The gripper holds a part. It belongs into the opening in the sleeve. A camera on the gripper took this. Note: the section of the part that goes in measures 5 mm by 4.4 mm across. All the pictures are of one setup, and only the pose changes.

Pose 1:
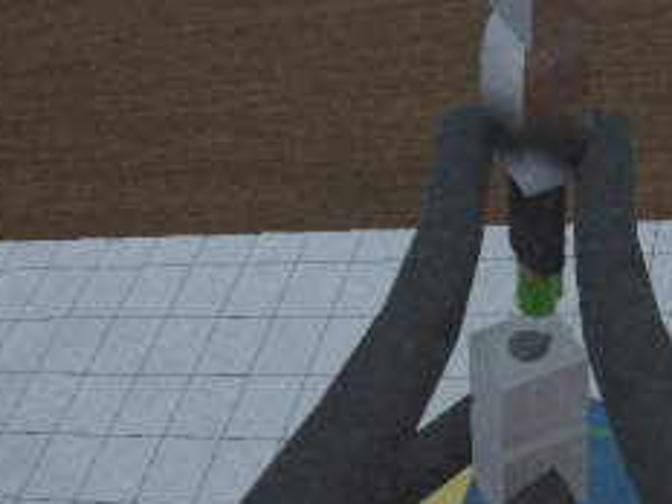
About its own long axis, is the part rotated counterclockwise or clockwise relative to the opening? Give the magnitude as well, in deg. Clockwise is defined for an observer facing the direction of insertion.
0.1 deg clockwise
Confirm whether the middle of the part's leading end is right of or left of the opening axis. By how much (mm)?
1.1 mm right
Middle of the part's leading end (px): x=537, y=304
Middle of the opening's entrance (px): x=527, y=345

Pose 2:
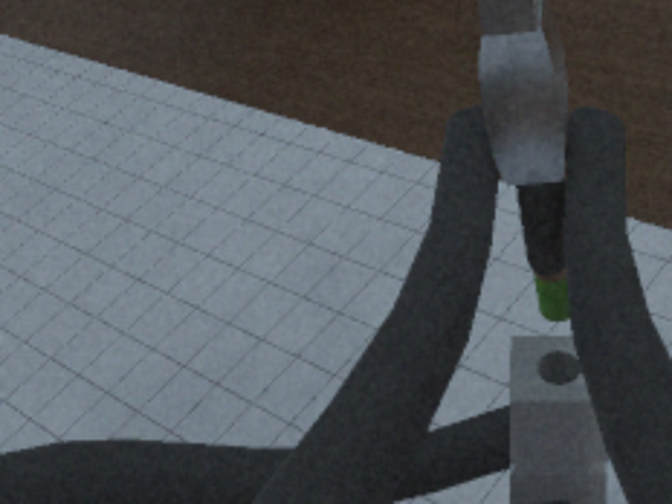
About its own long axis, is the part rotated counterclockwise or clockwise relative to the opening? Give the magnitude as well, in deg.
3.4 deg clockwise
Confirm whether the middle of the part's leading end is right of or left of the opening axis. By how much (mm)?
0.0 mm
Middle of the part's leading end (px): x=559, y=308
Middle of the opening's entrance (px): x=558, y=367

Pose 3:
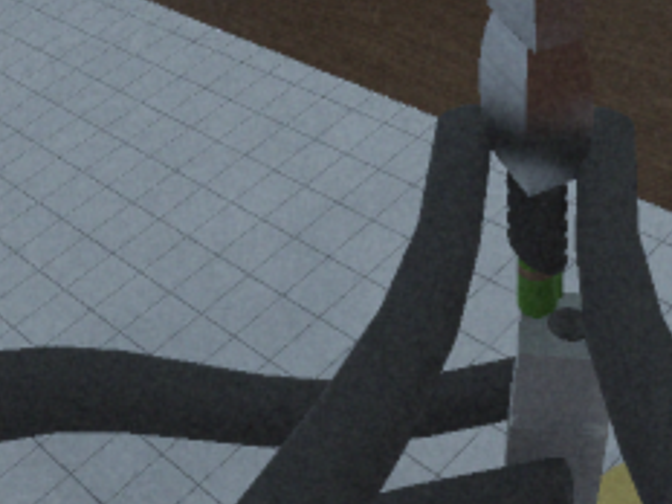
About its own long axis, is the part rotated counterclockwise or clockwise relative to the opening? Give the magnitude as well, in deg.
31.4 deg counterclockwise
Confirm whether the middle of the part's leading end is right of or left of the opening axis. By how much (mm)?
3.7 mm left
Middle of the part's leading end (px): x=537, y=304
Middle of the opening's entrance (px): x=570, y=324

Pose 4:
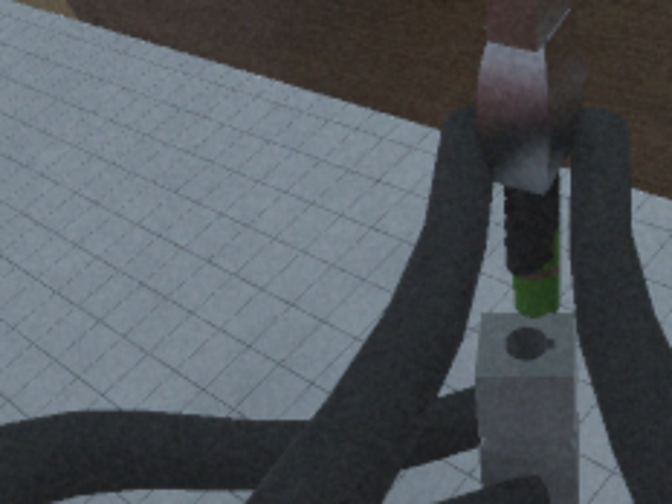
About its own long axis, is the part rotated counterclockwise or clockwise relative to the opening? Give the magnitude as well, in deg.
19.4 deg clockwise
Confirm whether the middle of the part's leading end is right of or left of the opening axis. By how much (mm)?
1.0 mm right
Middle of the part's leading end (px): x=533, y=303
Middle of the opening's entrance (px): x=526, y=343
